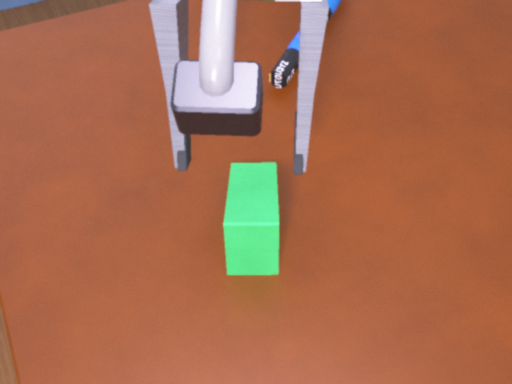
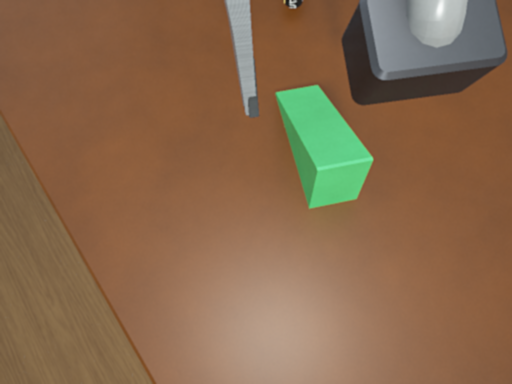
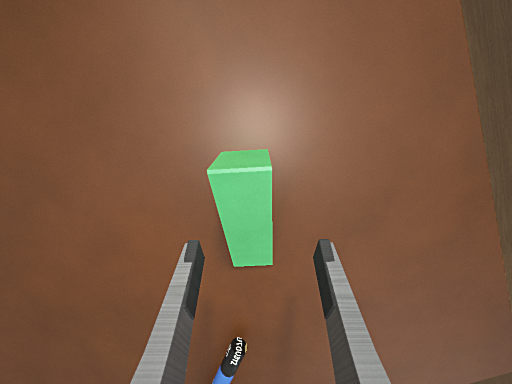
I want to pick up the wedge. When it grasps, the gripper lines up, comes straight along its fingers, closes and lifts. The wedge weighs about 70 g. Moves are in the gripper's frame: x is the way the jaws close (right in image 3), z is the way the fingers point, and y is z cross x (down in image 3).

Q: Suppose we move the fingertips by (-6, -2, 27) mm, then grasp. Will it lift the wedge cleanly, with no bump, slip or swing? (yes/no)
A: yes
